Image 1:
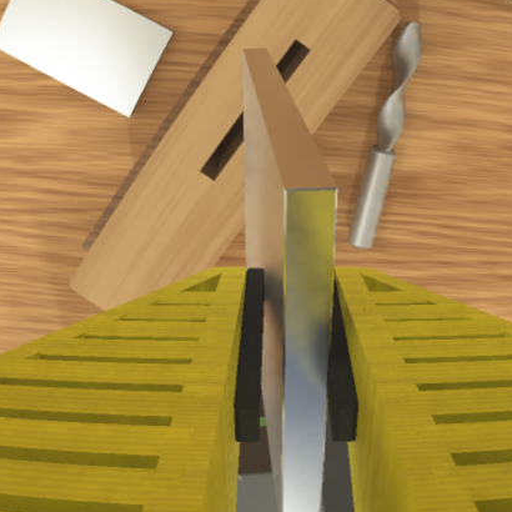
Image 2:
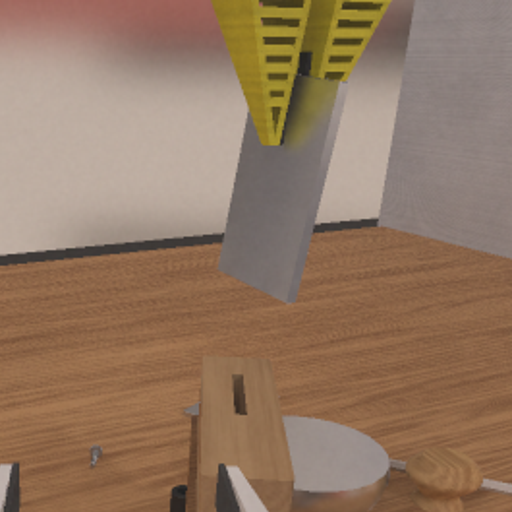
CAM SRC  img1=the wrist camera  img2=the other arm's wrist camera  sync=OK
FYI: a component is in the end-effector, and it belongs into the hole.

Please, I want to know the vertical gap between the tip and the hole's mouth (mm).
47 mm
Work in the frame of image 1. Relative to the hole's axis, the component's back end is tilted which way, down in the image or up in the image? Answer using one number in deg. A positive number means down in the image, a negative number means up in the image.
+4
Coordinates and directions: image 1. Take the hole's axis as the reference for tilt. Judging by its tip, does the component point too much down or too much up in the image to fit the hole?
up
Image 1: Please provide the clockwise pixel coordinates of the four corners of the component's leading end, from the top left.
(242, 48), (266, 48), (267, 255), (245, 256)
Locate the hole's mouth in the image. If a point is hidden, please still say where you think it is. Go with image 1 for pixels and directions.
(253, 111)
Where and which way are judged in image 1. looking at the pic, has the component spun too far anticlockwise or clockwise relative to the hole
anticlockwise
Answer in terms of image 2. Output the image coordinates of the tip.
(254, 285)
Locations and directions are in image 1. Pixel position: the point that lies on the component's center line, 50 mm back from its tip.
(279, 272)
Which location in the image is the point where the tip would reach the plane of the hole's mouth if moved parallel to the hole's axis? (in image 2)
(243, 393)
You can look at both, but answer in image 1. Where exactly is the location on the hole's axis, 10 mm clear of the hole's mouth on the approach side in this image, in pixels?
(252, 118)
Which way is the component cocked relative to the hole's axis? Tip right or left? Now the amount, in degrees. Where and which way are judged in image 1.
left, 5°
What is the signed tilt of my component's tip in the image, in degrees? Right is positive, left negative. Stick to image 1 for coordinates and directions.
-5°
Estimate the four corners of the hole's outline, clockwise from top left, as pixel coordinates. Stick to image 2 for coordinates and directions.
(231, 374), (242, 374), (247, 414), (234, 414)
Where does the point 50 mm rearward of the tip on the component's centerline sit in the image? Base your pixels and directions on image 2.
(283, 154)
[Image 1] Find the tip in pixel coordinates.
(255, 157)
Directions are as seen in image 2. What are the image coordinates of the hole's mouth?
(239, 393)
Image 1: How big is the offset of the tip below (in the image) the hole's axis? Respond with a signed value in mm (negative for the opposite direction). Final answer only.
+1
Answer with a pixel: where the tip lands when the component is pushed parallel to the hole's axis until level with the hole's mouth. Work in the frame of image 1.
(260, 114)
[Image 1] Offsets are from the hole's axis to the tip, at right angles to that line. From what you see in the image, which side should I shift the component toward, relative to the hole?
The left
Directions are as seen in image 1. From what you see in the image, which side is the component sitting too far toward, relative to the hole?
The right
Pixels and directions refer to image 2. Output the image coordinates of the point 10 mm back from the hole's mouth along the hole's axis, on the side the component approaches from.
(241, 371)
